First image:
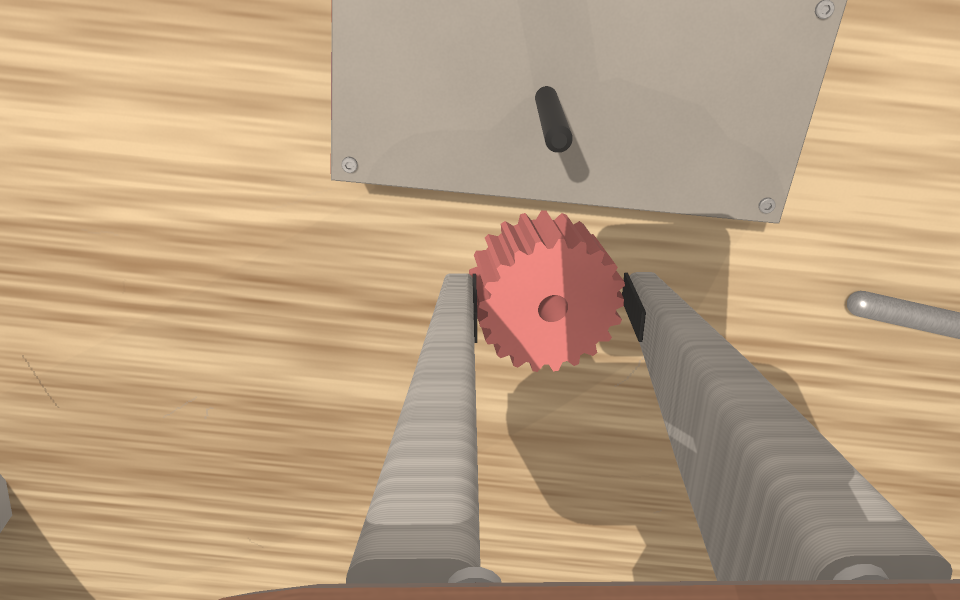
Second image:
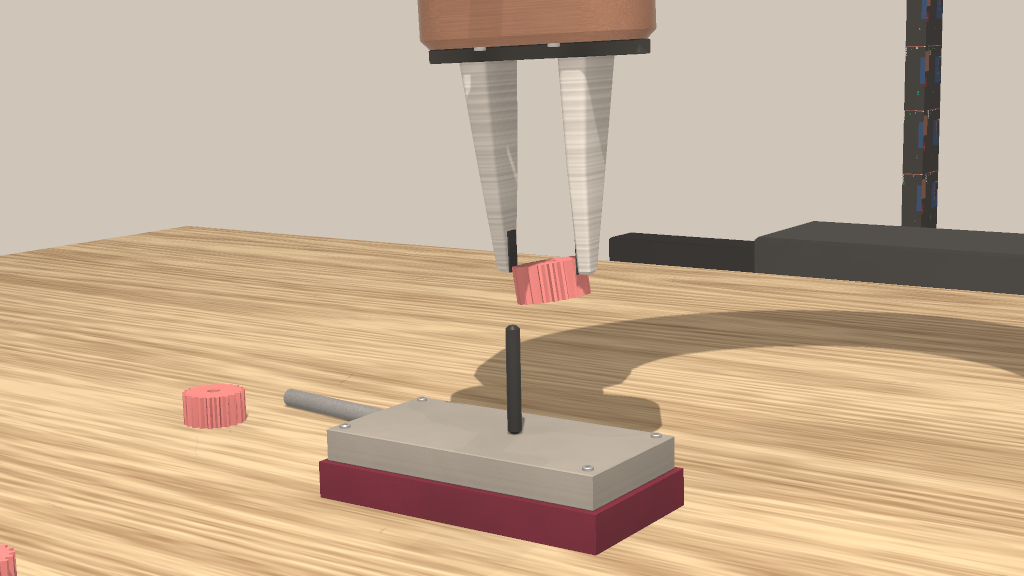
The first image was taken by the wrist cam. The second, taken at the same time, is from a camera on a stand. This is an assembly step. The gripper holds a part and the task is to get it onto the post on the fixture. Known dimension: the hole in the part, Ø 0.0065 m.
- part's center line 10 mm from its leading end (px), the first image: (546, 295)

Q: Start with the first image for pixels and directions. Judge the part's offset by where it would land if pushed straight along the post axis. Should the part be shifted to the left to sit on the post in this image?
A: No

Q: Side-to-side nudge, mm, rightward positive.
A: 10 mm
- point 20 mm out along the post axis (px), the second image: (511, 277)
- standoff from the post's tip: 7 mm
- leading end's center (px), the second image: (554, 298)

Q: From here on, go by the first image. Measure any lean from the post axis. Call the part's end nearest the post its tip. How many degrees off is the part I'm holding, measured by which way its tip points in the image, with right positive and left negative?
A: -9.0°
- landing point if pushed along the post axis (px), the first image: (535, 263)

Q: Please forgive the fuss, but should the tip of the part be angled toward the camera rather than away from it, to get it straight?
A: No

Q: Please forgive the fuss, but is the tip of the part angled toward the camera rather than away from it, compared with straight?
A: Yes
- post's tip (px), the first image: (559, 140)
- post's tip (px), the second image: (512, 325)

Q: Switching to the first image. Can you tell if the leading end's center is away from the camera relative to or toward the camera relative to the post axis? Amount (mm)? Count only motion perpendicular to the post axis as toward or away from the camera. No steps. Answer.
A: 28 mm away

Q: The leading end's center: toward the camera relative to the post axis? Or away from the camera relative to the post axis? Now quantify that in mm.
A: 28 mm away
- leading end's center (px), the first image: (536, 275)
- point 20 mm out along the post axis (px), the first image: (567, 168)
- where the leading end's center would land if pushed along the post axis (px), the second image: (554, 313)
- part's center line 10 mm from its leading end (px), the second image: (550, 275)
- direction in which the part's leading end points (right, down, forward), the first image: [-0.13, -0.46, 0.88]
